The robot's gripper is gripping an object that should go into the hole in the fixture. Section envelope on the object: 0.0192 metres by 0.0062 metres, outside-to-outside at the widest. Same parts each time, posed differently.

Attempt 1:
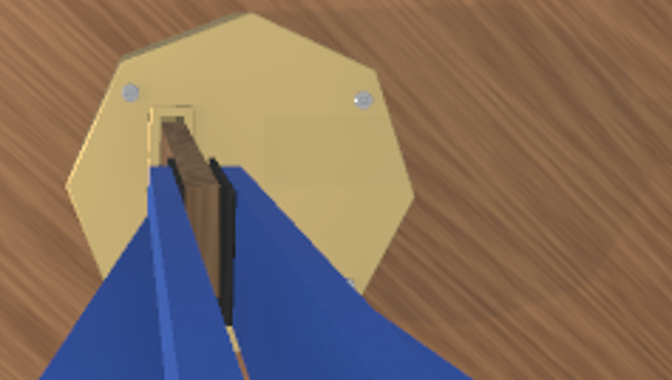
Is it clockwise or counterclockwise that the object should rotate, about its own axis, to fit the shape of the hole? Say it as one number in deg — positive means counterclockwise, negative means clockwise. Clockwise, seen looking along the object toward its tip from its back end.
-3
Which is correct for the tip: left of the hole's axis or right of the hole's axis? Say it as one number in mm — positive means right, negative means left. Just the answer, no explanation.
0
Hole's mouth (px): (170, 151)

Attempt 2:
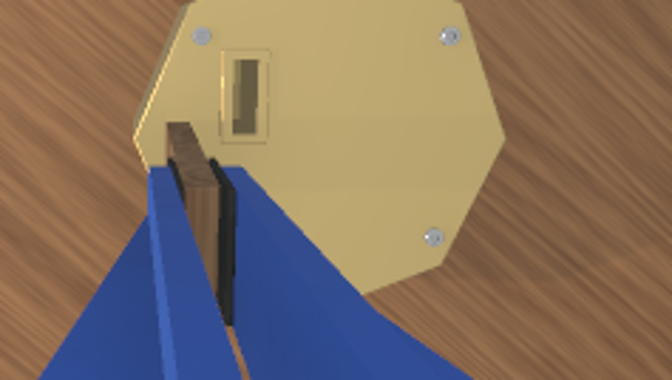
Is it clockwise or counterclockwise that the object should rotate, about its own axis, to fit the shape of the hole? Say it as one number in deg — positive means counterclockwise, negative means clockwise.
0
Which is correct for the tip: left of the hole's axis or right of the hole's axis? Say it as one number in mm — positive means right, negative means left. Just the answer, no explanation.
-18
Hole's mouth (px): (245, 97)
